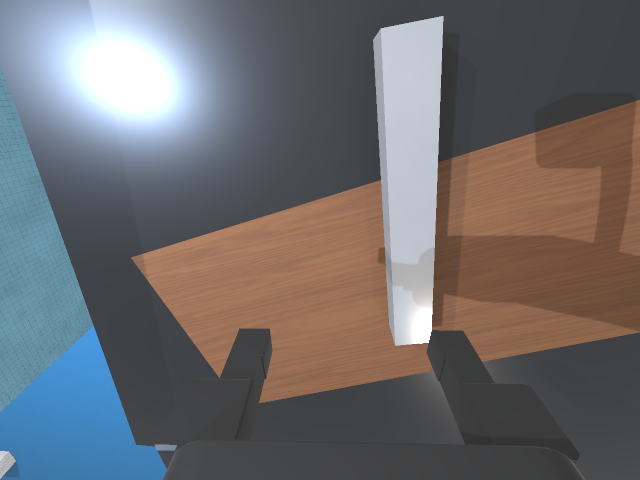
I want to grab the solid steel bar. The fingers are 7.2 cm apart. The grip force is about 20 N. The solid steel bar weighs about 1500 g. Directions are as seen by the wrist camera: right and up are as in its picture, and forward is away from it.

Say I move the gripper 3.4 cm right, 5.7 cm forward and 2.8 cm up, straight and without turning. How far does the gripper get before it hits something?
All the way
